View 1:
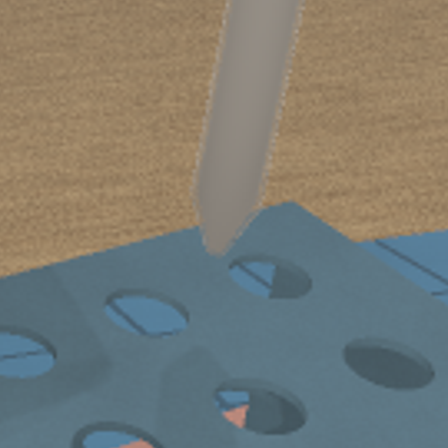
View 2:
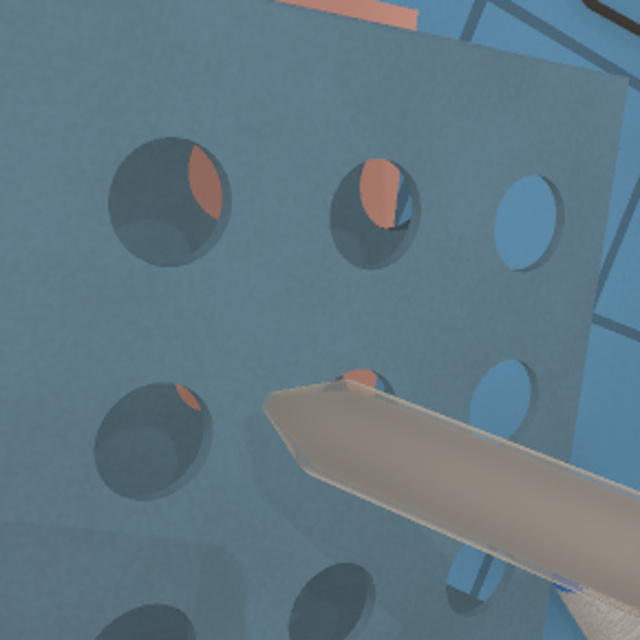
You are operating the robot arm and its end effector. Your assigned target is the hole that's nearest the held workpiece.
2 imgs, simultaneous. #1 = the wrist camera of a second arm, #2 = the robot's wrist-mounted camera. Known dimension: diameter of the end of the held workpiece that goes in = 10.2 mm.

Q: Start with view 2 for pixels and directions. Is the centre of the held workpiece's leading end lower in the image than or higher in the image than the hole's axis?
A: Higher
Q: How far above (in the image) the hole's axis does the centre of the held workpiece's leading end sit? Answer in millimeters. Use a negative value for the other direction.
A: 8
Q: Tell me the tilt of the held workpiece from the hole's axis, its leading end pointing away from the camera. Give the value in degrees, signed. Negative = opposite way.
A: -1
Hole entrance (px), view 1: (146, 311)
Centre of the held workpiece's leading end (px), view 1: (215, 252)
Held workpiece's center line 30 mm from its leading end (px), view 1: (251, 72)
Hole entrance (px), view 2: (156, 442)
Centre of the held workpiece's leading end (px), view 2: (273, 403)
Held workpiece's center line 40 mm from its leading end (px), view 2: (577, 529)
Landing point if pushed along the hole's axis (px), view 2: (202, 373)
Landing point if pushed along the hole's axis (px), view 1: (203, 317)
